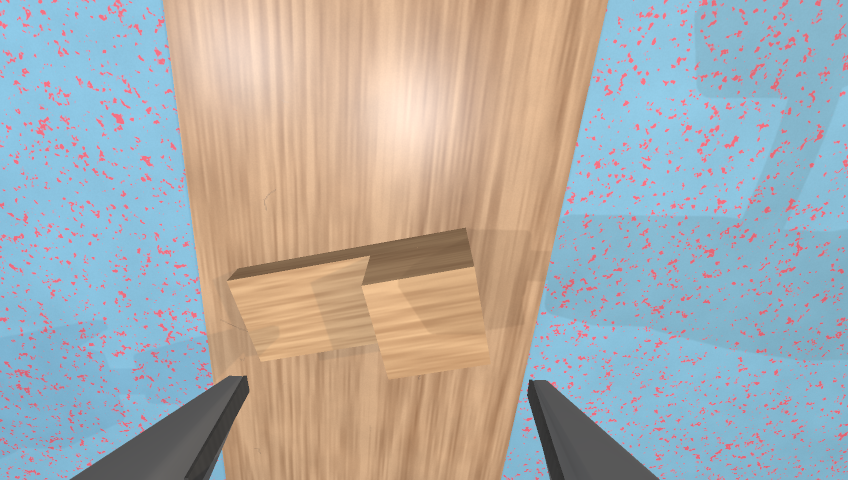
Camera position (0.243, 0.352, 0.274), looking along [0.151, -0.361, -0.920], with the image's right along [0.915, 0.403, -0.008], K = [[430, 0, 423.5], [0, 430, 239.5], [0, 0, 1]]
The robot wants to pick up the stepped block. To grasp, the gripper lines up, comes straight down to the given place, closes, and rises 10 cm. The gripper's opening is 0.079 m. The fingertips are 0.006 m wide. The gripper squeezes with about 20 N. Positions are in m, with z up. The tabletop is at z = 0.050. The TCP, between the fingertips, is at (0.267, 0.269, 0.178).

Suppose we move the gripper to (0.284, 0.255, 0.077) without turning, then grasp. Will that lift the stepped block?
Yes.

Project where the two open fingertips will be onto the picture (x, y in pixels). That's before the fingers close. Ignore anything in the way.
(348, 276) and (500, 278)

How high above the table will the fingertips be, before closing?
0.027 m
